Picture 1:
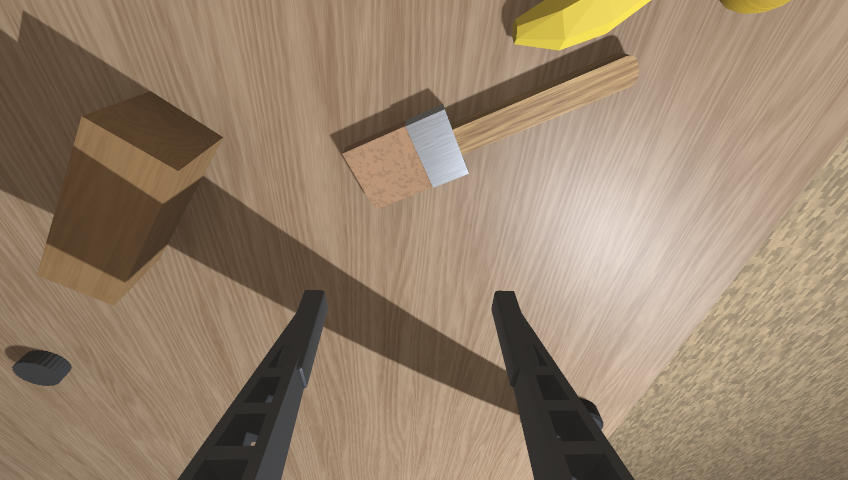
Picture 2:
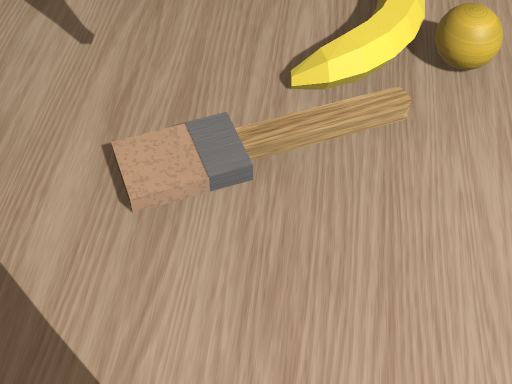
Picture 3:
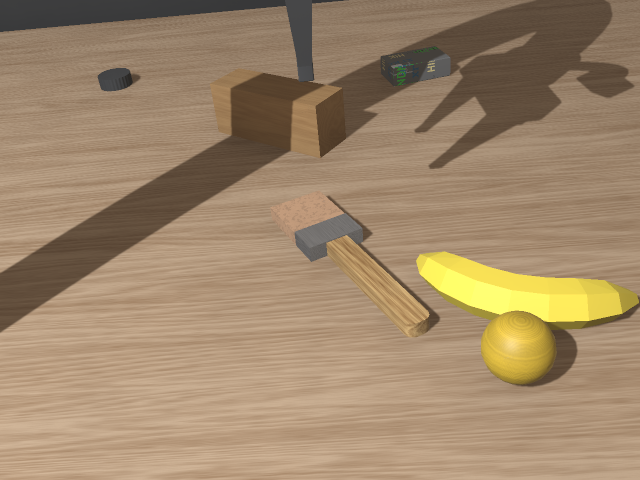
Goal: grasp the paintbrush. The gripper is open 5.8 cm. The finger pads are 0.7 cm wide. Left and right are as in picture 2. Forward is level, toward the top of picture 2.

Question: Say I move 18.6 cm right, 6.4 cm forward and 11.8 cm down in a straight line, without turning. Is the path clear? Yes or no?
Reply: Yes
